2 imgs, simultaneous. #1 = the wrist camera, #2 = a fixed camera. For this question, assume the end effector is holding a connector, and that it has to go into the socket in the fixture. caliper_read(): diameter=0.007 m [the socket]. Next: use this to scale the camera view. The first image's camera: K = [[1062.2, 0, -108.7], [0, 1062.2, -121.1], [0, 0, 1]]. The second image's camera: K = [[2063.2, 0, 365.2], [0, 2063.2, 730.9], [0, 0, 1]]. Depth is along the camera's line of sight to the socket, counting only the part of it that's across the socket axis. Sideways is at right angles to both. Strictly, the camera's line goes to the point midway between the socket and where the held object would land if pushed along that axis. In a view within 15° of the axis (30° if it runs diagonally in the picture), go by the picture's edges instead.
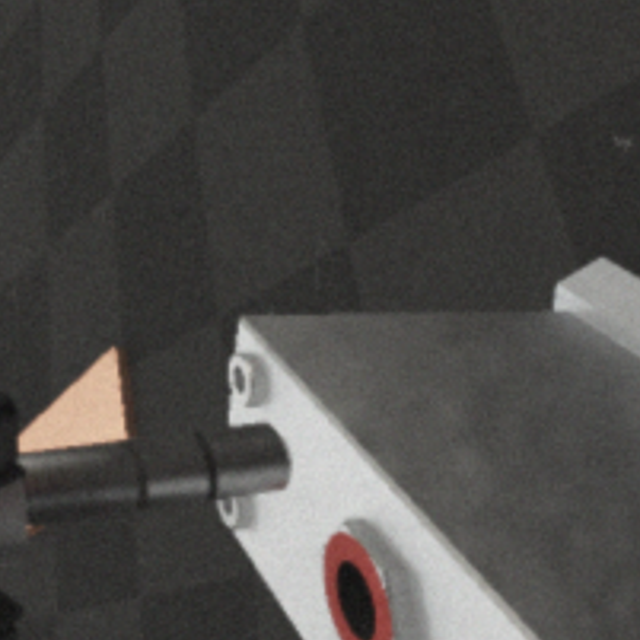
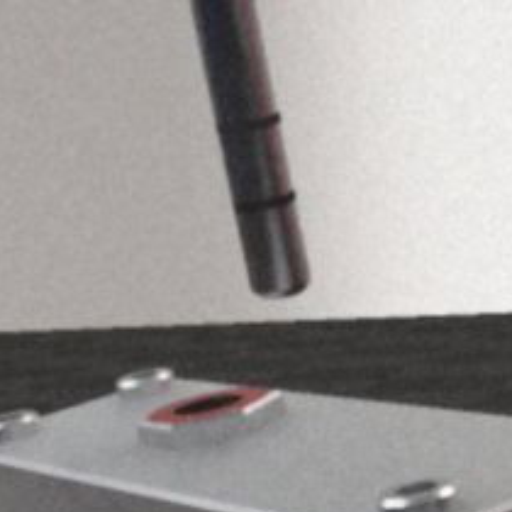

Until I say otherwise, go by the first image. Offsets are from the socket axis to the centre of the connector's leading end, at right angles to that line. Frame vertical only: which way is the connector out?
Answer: Toward the top
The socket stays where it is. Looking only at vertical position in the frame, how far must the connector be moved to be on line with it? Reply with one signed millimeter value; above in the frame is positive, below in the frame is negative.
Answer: -13.0 mm
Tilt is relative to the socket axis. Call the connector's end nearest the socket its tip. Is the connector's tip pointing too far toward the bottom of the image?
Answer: No
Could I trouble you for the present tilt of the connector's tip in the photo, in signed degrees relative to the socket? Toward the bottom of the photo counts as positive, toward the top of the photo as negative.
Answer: -5°
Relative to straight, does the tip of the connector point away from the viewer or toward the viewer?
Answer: away
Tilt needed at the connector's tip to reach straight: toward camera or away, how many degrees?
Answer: Toward, 2°
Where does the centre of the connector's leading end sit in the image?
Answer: [280, 454]
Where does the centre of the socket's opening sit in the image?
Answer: [356, 600]
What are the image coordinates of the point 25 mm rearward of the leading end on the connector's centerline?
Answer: [53, 485]
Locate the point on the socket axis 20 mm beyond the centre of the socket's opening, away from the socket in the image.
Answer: [170, 612]
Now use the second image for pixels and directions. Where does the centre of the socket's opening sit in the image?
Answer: [208, 405]
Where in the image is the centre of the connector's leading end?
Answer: [283, 293]
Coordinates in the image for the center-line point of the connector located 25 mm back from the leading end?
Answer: [230, 36]
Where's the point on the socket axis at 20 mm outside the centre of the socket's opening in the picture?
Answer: [159, 197]
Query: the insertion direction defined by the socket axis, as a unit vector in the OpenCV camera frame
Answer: [0.20, 0.92, 0.35]
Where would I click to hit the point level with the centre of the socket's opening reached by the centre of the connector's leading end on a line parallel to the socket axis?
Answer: [299, 366]
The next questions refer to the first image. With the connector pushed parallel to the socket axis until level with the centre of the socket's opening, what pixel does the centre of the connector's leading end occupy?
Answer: [346, 452]
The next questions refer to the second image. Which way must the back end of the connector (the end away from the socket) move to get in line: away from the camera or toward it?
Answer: Away from the camera
